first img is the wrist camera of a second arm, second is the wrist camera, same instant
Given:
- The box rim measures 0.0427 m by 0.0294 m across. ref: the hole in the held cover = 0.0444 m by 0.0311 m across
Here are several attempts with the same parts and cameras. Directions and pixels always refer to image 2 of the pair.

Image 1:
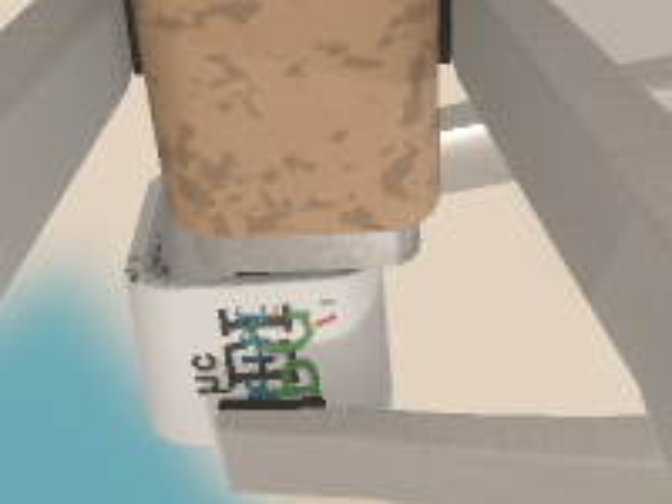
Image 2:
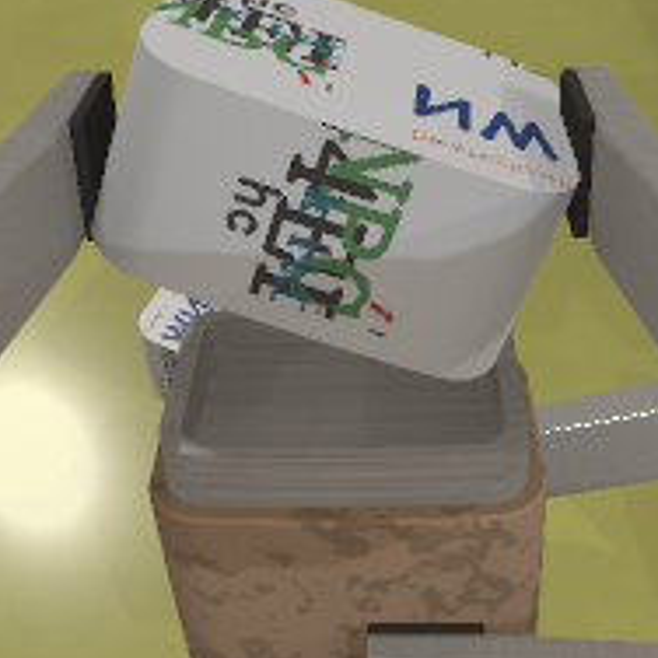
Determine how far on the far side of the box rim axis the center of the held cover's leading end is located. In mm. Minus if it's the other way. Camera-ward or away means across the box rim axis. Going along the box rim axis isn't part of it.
+10.0
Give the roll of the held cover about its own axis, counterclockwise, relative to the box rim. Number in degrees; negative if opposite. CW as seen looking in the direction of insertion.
-5
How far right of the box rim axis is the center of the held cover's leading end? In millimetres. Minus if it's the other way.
-3.6
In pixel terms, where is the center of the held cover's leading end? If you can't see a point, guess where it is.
[306, 248]

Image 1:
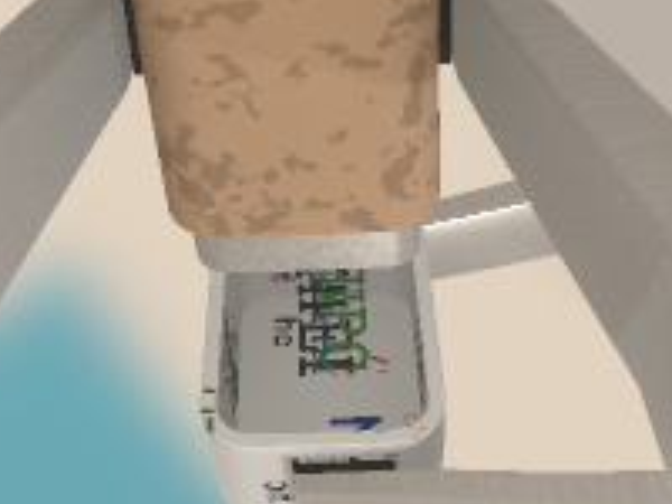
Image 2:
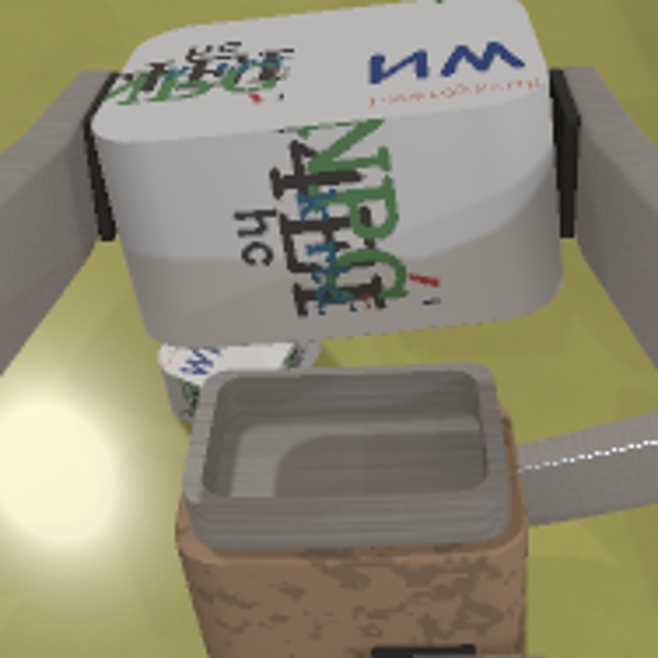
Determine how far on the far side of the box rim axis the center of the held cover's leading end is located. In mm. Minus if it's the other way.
+0.1
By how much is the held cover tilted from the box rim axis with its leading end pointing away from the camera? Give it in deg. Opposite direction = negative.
-1
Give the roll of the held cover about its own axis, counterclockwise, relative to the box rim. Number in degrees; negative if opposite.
0
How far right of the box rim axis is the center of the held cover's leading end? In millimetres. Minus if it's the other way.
+3.2
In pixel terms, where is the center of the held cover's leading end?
[352, 254]

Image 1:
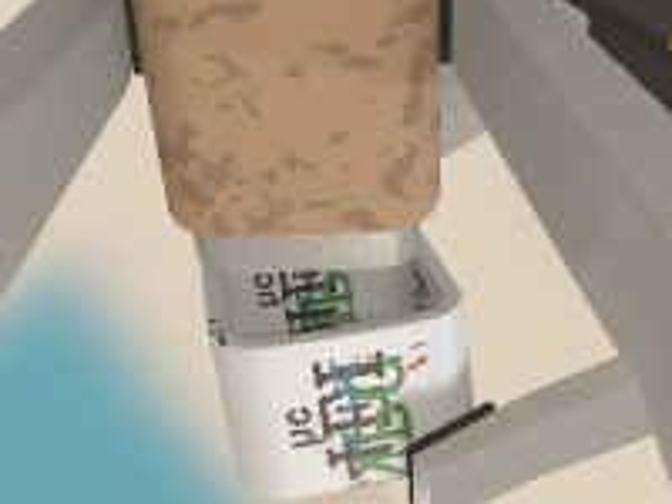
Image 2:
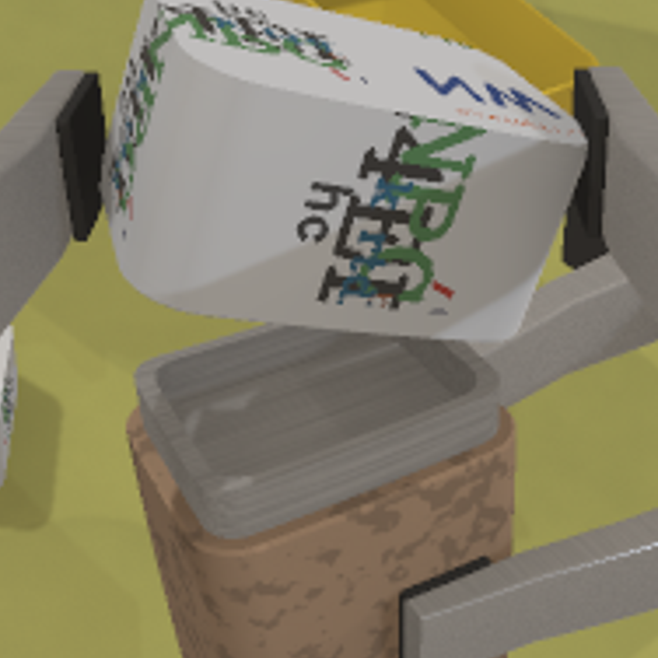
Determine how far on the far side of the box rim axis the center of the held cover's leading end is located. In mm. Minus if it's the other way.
0.0
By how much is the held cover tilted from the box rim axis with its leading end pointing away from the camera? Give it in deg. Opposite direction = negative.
-5
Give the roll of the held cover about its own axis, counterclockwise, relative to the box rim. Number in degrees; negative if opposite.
-10
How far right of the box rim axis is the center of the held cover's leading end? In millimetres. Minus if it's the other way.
0.0
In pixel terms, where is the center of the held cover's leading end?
[304, 252]

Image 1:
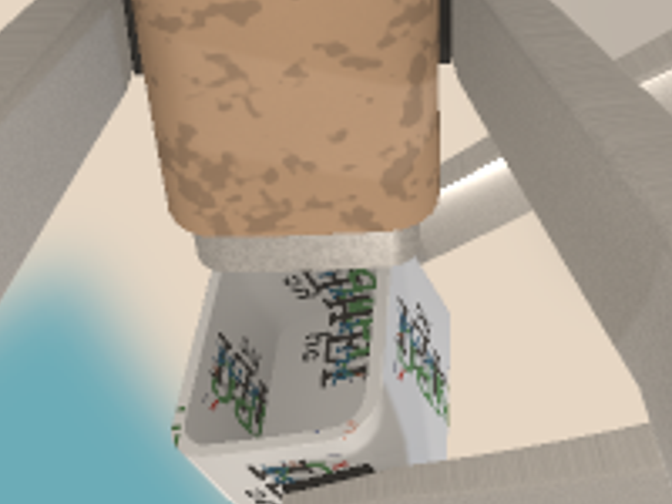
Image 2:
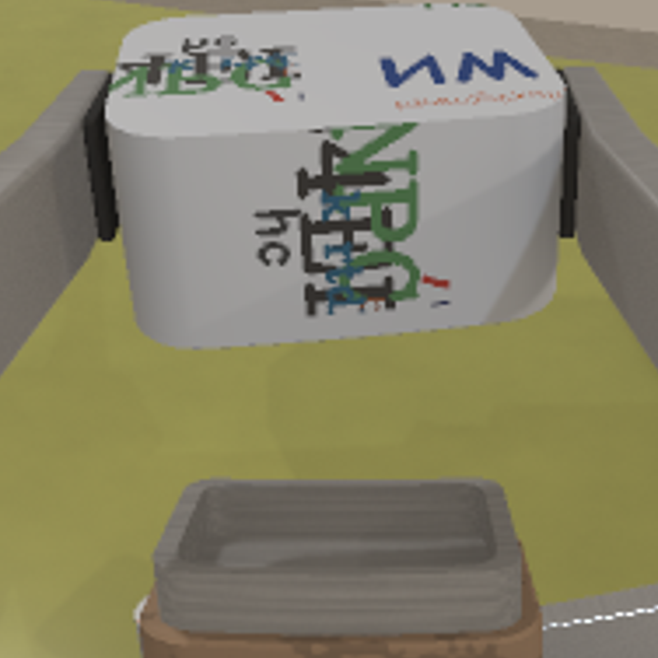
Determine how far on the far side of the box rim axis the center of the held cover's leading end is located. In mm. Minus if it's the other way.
+6.2
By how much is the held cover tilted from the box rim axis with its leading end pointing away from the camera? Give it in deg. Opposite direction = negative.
+22
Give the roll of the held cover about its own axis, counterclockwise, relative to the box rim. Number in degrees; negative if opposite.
+8
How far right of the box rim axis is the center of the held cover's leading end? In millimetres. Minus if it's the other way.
+1.1
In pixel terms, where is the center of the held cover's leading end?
[337, 254]

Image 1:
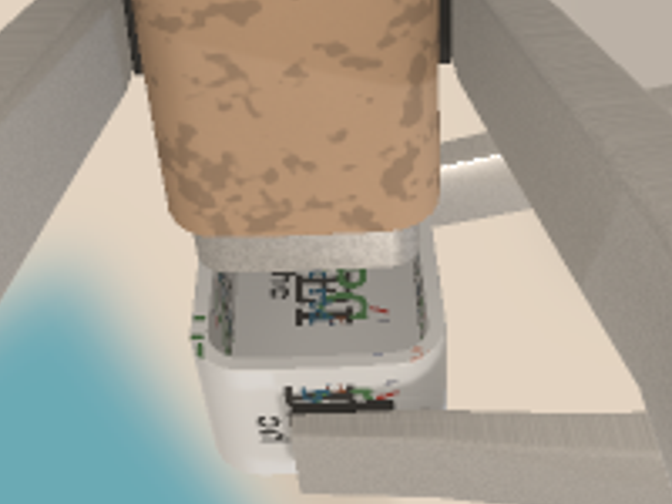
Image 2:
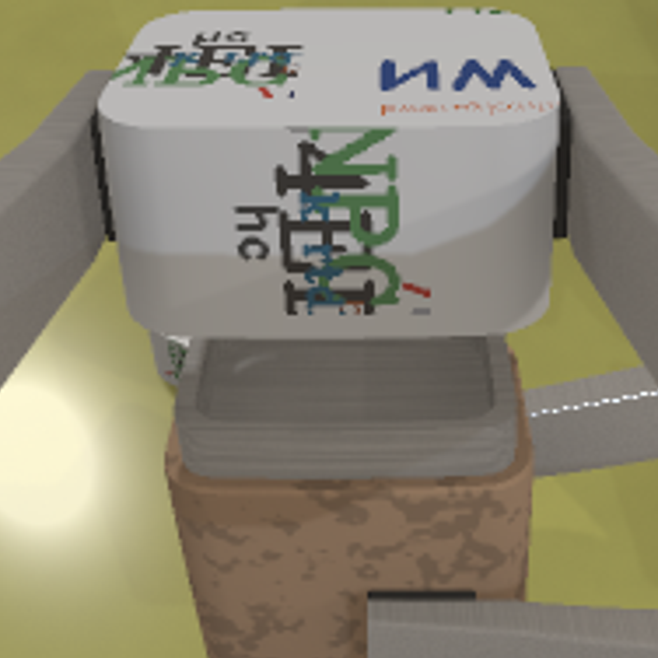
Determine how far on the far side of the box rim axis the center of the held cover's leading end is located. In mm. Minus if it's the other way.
0.0
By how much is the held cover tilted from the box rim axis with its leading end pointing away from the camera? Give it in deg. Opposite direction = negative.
0
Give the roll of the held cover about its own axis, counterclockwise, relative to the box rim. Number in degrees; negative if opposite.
0
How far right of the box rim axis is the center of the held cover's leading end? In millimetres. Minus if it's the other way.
0.0
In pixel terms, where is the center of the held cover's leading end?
[339, 254]

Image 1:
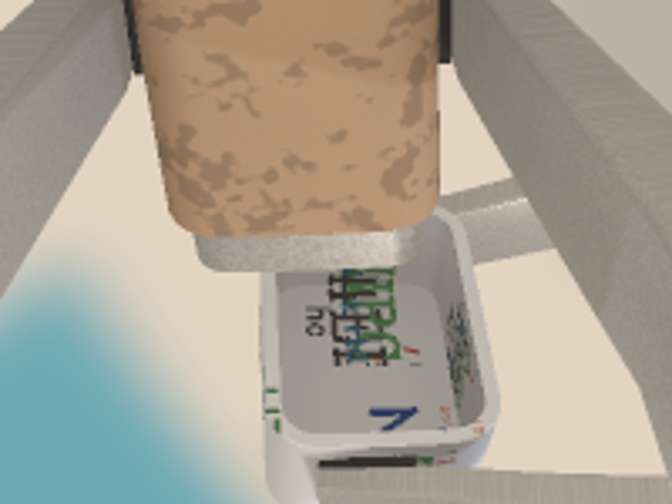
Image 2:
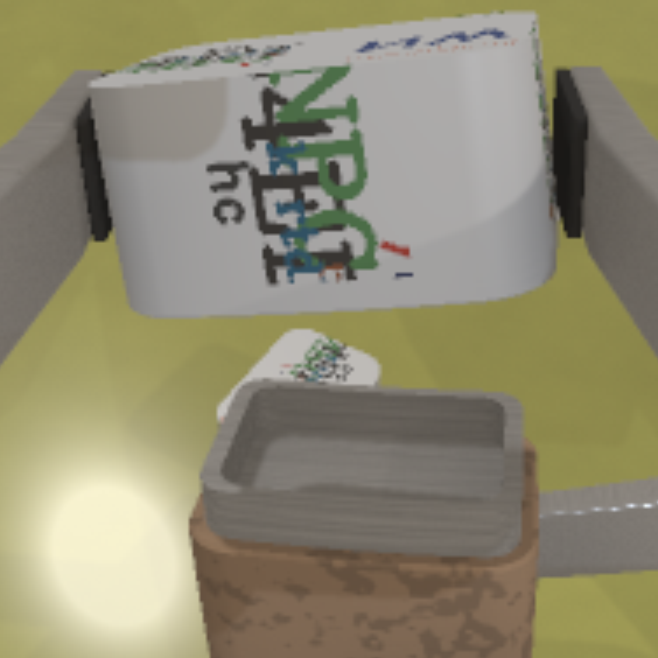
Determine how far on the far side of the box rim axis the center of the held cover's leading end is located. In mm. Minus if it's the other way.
-8.0
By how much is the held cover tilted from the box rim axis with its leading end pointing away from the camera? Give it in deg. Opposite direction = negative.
-8
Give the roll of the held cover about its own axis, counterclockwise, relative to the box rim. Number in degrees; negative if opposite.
-3
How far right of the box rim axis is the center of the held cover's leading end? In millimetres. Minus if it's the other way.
-1.2
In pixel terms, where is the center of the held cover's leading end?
[353, 258]
